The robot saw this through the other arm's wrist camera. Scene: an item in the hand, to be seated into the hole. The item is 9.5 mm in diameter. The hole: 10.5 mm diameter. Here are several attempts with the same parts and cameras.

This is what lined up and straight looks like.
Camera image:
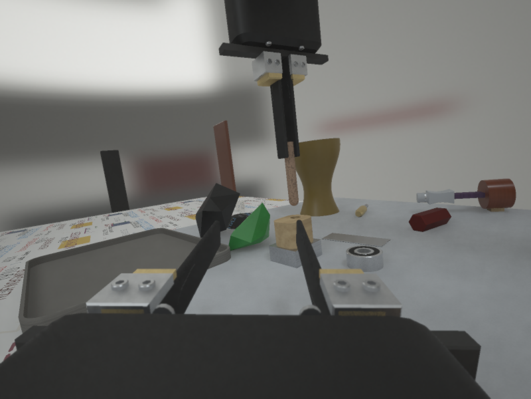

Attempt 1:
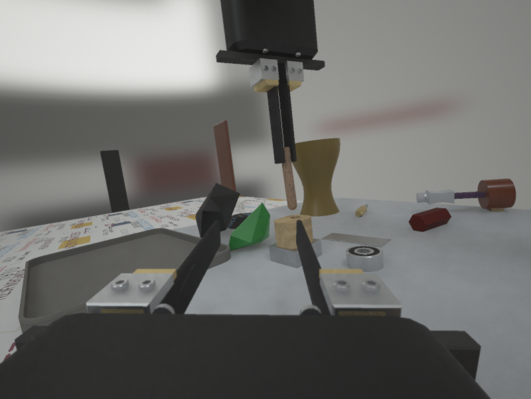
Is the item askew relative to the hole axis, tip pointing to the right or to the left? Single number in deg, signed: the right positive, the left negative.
+2
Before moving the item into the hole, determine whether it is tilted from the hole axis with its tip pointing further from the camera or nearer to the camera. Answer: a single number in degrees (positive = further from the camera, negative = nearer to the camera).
+1
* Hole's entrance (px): [295, 217]
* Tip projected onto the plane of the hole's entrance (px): [293, 216]

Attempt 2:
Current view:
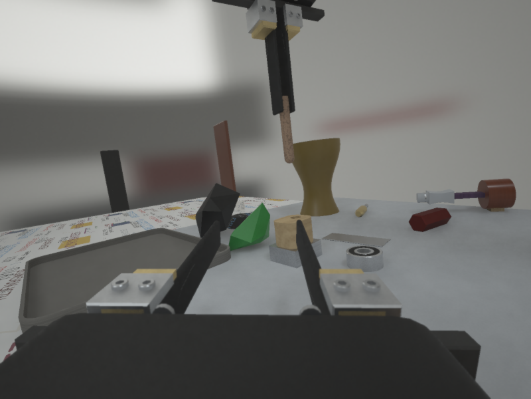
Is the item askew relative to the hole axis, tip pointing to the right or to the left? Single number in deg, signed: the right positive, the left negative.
0
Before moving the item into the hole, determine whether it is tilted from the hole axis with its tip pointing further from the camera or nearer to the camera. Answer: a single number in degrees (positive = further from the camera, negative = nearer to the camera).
0
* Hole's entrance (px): [295, 217]
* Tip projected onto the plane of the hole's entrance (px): [295, 217]

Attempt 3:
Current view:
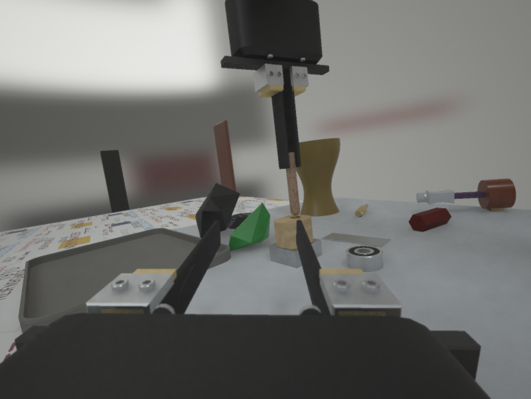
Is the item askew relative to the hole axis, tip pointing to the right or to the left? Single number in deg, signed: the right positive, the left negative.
0
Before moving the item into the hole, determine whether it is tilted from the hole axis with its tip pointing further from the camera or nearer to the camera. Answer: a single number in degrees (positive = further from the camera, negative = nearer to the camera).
0
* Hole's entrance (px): [295, 217]
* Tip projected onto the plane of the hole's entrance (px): [295, 217]

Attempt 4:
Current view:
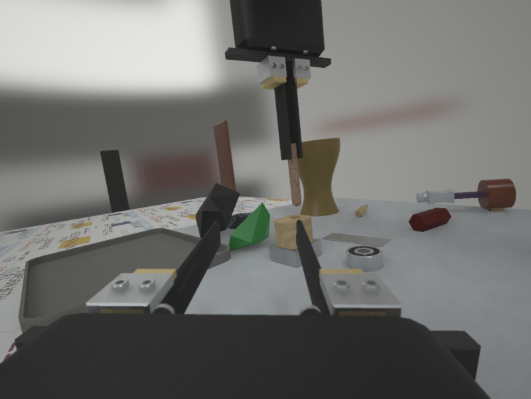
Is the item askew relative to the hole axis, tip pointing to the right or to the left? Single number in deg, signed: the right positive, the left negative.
0
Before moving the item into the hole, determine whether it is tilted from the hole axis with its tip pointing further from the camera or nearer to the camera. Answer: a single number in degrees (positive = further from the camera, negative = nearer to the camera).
-2
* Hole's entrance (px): [295, 217]
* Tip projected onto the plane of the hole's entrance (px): [298, 216]

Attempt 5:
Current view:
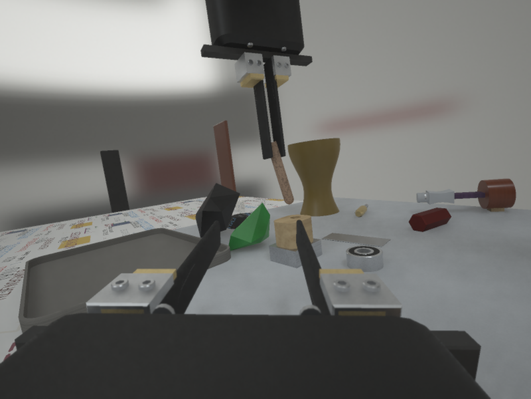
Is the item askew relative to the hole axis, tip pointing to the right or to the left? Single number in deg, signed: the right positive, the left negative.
+11
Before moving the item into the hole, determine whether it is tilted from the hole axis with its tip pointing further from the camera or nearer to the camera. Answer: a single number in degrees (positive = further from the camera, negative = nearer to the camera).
0
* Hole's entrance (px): [295, 217]
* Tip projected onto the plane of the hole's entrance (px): [291, 218]

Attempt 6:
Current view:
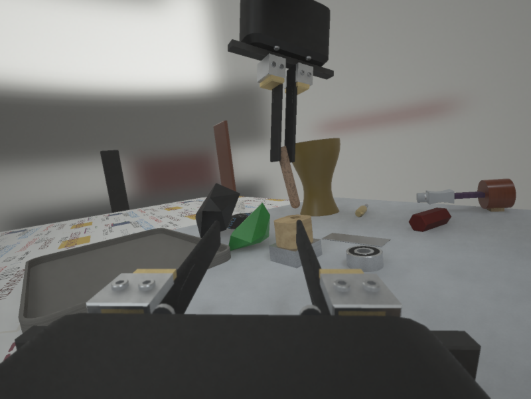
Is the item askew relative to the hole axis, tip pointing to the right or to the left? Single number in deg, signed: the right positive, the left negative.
+8
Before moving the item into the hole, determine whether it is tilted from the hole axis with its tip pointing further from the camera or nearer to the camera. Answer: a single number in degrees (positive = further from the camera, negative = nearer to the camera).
+6
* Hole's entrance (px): [295, 217]
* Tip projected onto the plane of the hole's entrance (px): [297, 216]

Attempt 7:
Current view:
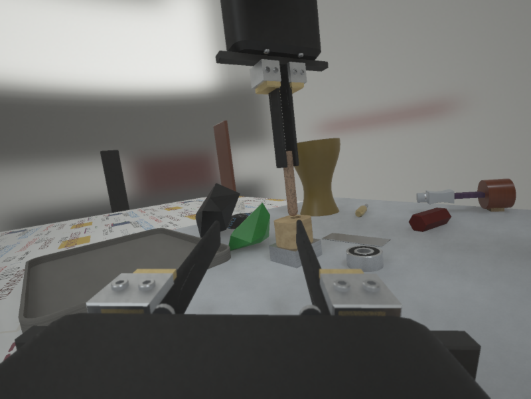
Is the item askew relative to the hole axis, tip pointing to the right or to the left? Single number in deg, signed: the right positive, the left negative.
0
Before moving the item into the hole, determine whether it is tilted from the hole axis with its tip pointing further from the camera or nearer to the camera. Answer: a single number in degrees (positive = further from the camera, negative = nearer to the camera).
0
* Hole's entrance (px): [295, 217]
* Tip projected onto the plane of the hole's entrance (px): [293, 219]
